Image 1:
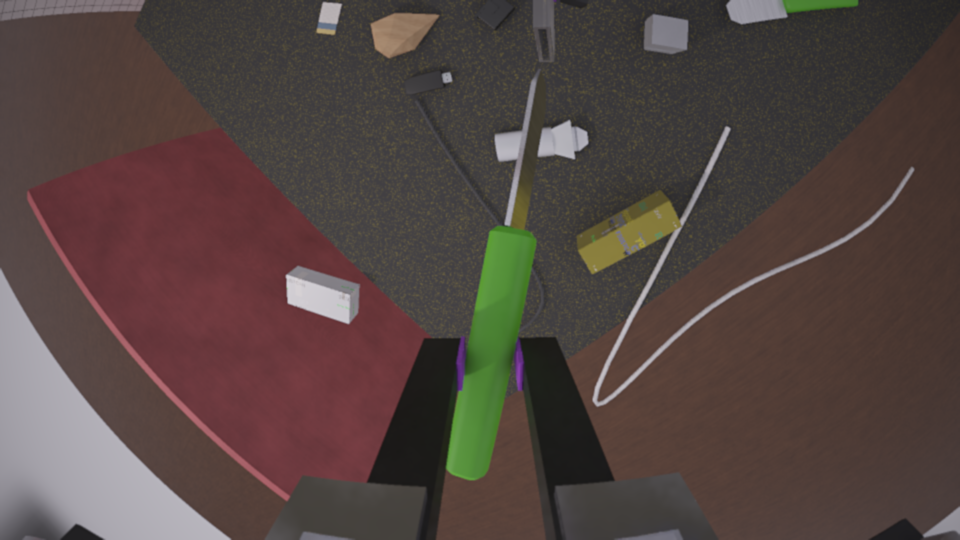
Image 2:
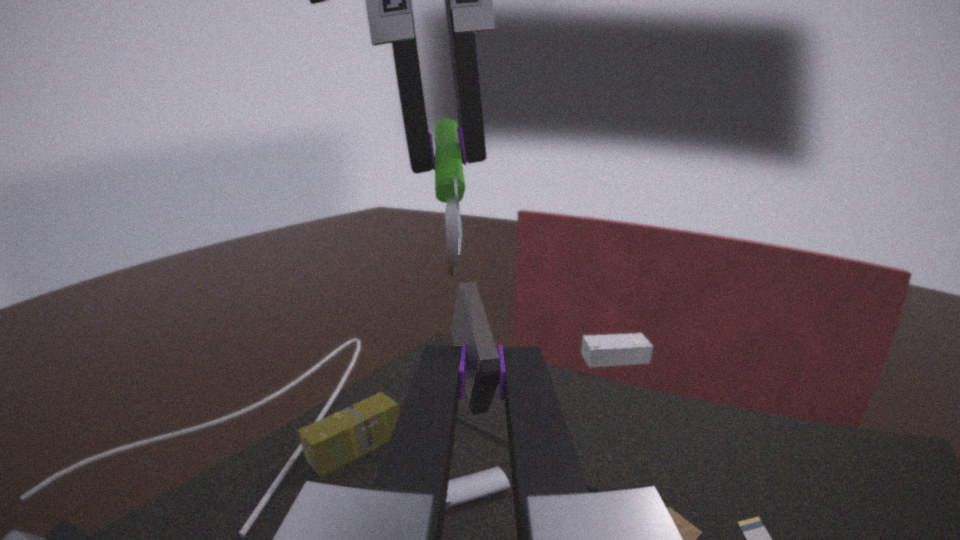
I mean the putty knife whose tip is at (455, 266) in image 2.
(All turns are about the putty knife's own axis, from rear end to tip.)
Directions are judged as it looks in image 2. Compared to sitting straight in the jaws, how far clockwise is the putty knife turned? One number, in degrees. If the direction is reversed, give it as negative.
+16
